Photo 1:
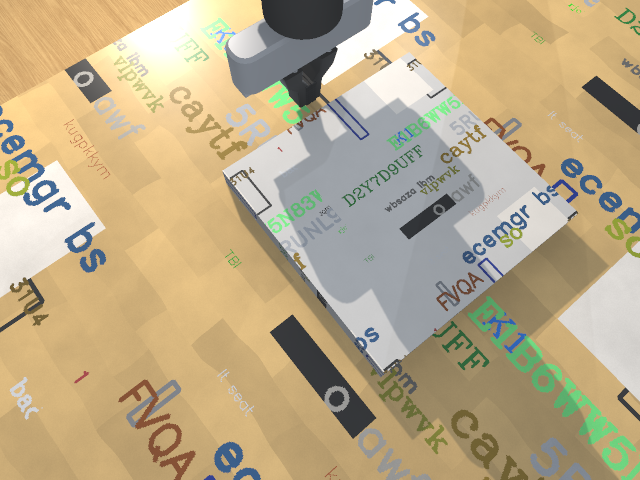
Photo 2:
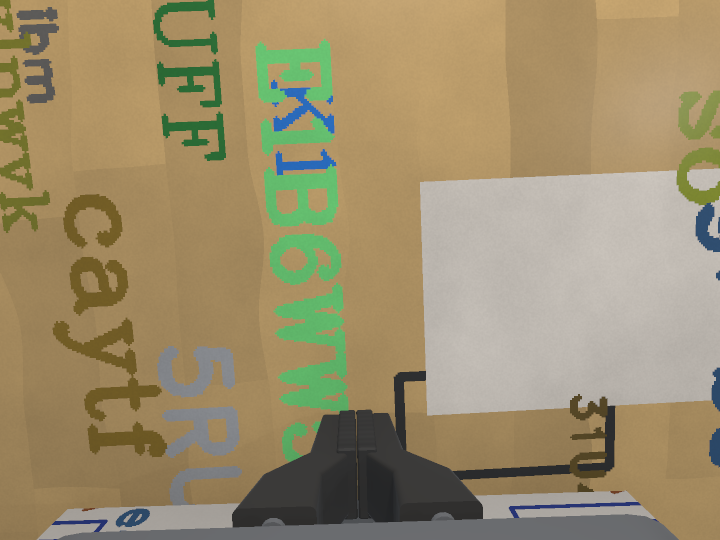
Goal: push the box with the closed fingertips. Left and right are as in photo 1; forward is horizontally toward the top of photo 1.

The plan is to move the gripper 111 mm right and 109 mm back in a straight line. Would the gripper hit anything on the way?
Yes.
